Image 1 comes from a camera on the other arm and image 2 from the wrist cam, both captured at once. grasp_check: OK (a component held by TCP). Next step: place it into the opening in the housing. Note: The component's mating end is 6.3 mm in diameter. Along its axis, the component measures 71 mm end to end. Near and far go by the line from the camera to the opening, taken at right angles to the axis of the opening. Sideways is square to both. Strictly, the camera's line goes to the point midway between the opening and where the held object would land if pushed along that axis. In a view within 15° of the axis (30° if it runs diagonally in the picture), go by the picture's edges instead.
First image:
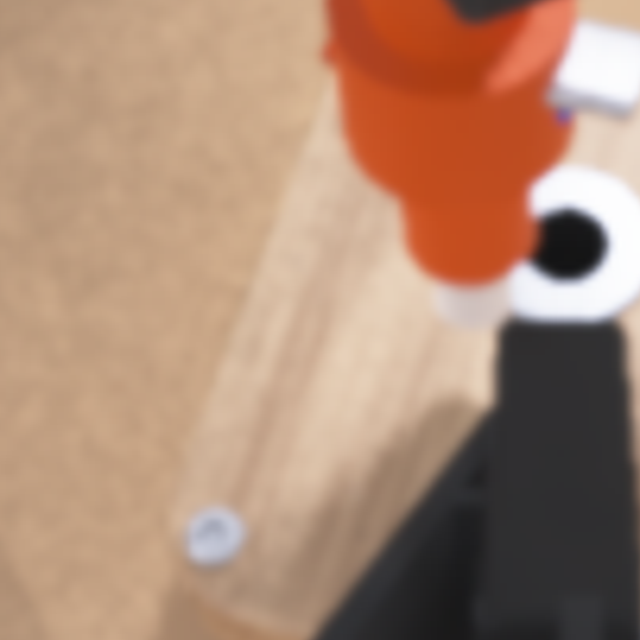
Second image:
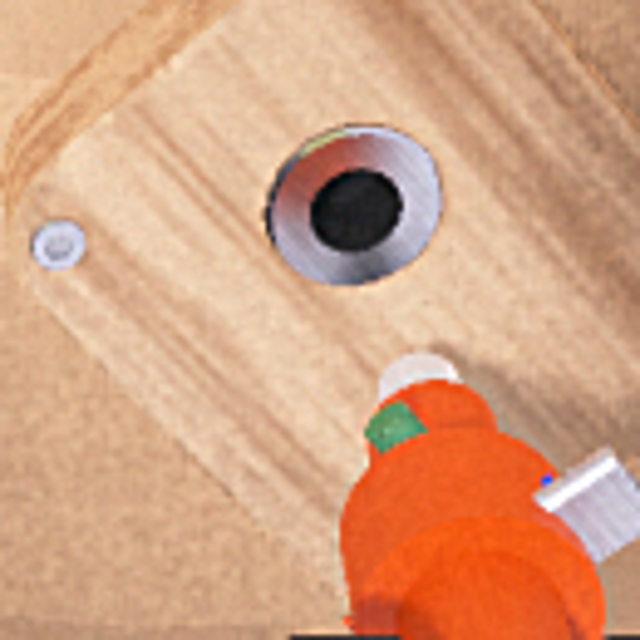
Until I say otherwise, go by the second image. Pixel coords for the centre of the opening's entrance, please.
(355, 211)
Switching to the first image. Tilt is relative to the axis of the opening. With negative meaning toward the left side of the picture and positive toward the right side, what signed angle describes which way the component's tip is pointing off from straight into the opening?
-2°
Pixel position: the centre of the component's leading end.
(474, 296)
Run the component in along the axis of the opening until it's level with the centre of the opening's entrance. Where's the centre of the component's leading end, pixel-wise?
(482, 348)
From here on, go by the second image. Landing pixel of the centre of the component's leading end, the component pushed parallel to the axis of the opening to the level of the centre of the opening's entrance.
(394, 327)
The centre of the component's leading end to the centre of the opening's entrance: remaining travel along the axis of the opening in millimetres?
9.9 mm
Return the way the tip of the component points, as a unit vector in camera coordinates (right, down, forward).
[0.10, -0.50, 0.86]
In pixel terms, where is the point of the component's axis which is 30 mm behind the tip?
(466, 572)
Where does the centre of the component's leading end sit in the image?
(418, 386)
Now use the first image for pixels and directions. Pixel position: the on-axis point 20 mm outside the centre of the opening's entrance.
(560, 127)
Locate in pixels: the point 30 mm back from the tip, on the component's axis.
(455, 60)
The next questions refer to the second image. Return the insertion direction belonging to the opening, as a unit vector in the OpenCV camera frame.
[0.00, -0.57, 0.82]
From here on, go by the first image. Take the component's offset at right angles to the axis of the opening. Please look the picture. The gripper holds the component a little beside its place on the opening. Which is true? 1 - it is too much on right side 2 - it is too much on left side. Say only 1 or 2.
2
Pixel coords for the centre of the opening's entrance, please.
(567, 244)
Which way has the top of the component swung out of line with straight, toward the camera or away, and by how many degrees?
Away from the camera, 7°
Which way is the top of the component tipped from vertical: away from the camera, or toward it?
away
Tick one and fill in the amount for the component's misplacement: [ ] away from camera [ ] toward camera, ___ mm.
Toward camera, 8.5 mm
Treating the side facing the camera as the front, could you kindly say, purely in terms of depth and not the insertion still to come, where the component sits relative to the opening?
In front of it
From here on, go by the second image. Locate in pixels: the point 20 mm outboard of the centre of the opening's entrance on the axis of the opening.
(404, 330)
